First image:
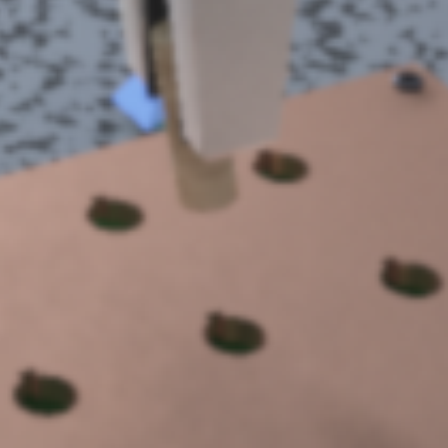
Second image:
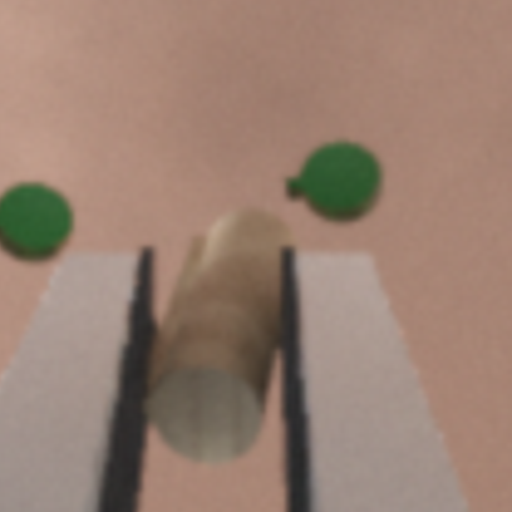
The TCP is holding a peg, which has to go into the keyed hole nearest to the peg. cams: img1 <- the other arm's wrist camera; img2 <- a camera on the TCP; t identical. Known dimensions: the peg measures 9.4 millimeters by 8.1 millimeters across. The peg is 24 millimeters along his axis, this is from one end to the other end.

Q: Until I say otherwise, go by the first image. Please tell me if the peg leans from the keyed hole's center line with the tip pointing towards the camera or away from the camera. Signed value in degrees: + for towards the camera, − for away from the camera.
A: 3.6
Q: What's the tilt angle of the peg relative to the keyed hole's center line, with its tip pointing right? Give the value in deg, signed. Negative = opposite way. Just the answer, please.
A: 10.3
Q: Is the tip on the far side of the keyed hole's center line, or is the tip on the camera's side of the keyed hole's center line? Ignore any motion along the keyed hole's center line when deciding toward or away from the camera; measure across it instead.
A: far side
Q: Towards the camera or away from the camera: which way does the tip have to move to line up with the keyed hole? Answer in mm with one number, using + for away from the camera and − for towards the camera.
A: -7.3
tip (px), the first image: [208, 196]
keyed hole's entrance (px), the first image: [234, 335]
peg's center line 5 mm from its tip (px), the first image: [203, 163]
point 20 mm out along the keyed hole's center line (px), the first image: [242, 209]
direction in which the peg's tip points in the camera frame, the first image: [0.20, 0.92, 0.34]
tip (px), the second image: [254, 250]
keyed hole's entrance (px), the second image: [341, 182]
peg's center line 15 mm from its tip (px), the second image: [226, 344]
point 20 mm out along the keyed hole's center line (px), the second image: [354, 258]
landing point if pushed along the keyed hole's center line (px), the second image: [255, 188]
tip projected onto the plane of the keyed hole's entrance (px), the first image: [202, 299]
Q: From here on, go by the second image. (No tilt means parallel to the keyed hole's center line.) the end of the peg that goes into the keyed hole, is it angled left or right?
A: right
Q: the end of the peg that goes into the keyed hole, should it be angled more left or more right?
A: left
